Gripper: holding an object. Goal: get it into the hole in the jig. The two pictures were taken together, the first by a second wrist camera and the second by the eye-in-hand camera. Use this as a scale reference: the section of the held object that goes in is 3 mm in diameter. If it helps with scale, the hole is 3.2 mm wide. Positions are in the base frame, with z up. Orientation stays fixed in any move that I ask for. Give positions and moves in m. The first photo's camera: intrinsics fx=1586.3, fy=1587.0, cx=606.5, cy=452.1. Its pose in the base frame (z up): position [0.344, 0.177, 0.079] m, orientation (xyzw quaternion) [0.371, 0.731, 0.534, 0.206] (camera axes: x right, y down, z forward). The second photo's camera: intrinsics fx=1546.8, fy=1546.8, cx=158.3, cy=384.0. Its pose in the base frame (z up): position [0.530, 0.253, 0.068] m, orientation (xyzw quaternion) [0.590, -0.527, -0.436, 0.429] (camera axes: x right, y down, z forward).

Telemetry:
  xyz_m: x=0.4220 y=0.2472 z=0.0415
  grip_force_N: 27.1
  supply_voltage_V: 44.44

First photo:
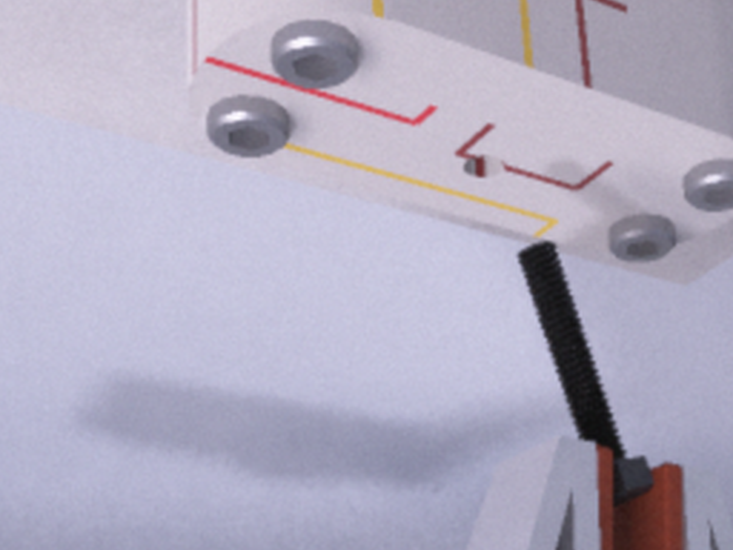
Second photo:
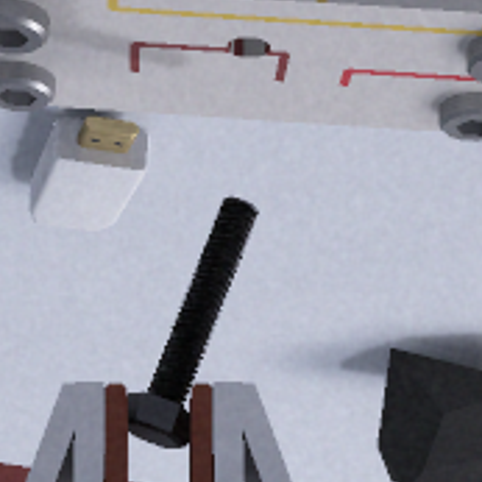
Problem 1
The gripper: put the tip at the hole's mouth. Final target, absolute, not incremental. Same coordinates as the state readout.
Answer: x=0.4280 y=0.2478 z=0.0315
